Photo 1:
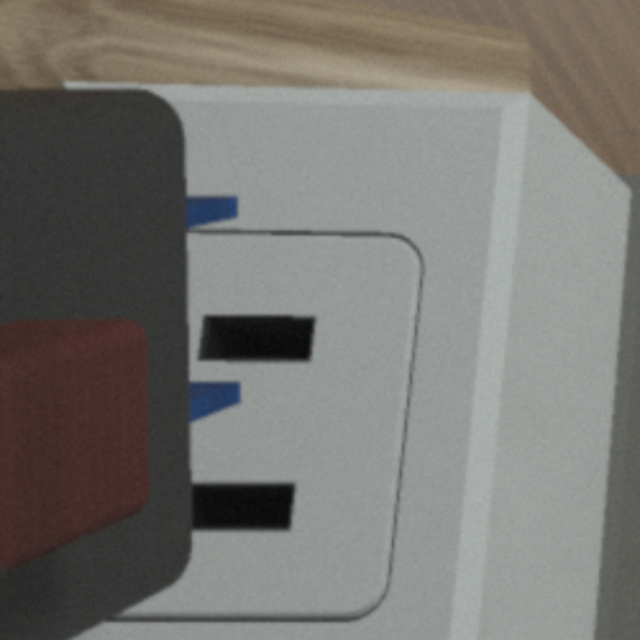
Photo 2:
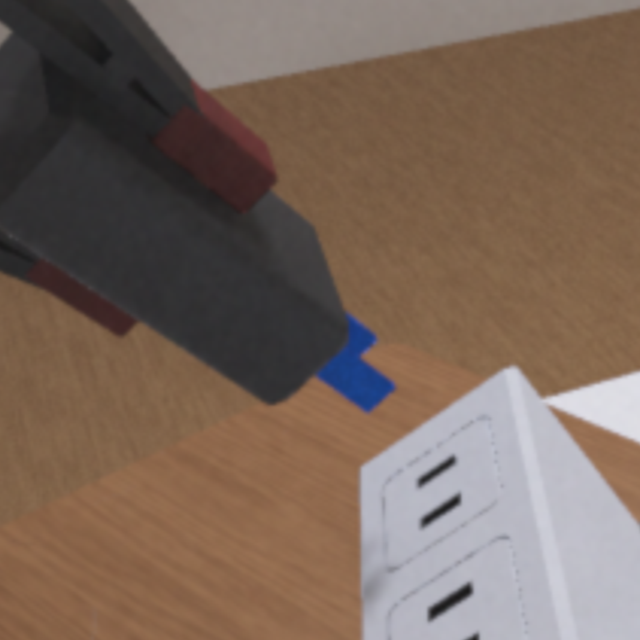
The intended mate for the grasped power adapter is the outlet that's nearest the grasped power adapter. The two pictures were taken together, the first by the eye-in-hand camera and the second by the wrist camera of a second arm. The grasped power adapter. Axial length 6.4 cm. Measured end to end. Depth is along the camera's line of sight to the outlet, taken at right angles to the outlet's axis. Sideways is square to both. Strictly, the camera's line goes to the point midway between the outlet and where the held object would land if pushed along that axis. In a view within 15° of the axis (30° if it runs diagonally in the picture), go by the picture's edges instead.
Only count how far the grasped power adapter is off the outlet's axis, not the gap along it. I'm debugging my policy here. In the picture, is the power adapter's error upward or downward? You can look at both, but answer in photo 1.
Upward
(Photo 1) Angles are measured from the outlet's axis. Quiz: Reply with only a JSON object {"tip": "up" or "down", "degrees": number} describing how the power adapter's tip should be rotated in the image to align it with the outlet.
{"tip": "down", "degrees": 17}
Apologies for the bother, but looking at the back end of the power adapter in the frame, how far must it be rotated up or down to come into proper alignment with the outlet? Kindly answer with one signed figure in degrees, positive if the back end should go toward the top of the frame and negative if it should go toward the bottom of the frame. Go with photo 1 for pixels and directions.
+17°
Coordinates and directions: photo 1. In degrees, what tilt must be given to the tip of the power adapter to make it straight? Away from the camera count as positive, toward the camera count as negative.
+2°
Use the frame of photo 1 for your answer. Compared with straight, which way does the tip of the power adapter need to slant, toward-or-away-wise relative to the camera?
Away from the camera
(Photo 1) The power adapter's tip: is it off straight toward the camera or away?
Toward, by 2°.
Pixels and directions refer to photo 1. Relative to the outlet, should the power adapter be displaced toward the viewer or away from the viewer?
Away from the viewer
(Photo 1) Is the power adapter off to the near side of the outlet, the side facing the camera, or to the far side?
near
